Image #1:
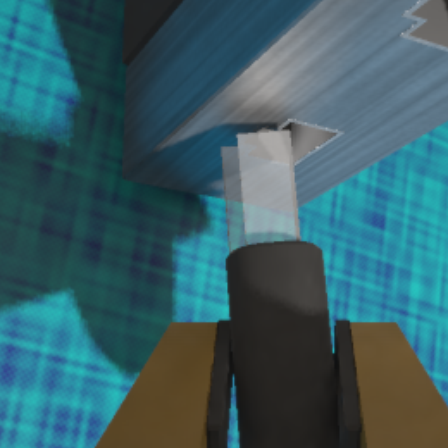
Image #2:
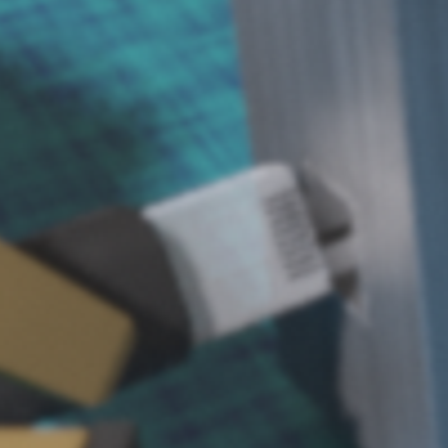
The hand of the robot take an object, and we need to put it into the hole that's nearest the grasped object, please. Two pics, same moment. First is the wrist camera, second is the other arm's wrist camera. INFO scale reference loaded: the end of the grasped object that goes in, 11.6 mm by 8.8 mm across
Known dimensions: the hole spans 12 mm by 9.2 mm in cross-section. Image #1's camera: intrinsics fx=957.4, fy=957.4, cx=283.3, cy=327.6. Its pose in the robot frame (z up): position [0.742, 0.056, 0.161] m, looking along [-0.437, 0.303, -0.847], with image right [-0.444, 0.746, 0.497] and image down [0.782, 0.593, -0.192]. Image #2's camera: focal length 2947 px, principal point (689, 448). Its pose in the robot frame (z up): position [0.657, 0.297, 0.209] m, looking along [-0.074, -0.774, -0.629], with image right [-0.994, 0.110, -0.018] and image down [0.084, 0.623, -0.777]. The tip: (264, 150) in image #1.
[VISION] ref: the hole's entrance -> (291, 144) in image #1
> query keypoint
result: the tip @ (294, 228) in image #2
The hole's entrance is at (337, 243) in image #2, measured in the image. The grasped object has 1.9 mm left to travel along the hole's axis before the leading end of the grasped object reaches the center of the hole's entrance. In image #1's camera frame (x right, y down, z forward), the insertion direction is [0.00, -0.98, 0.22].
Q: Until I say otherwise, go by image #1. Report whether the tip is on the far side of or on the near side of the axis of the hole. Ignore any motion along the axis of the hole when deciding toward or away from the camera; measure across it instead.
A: near side

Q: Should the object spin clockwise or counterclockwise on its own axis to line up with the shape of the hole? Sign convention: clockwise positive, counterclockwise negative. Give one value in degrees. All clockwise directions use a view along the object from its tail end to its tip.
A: 30

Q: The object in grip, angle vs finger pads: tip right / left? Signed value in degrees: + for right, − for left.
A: -5
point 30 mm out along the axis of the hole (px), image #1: (291, 366)
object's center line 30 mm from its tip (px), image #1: (284, 376)
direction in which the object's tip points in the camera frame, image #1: [-0.09, -0.96, 0.25]
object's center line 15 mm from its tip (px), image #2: (150, 284)
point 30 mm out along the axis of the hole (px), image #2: (33, 371)
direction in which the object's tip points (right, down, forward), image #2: [0.76, -0.37, 0.54]
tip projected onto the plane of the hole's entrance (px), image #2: (313, 220)
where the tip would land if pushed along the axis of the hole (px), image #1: (264, 137)

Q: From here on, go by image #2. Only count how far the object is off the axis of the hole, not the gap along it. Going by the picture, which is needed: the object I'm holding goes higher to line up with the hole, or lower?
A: lower

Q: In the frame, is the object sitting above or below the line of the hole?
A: Above
